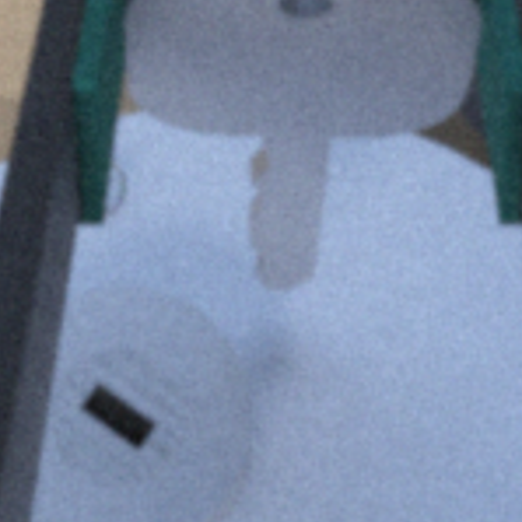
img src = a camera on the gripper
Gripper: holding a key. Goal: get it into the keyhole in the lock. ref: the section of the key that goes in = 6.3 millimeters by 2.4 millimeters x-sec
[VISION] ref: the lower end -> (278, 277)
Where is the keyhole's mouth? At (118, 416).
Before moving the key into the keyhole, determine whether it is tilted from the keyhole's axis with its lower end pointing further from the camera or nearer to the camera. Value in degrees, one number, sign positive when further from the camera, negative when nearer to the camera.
-2.0
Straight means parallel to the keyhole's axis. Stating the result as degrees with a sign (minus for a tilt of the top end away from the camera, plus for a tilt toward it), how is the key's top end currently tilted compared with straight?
-2.0°
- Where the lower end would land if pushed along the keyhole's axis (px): (278, 292)
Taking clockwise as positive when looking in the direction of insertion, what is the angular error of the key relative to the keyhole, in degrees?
-34.6°
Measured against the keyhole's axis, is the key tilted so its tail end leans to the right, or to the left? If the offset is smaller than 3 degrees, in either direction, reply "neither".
neither
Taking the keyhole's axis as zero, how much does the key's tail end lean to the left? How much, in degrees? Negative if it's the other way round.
-1.8
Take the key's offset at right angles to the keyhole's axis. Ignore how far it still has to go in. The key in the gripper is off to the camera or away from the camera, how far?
Away from the camera, 10.1 mm.
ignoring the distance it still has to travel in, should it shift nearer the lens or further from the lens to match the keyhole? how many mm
nearer the lens, 10.1 mm
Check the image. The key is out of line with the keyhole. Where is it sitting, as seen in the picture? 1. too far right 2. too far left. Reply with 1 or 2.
1
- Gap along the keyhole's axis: 3.6 mm
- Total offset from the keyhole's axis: 18.3 mm
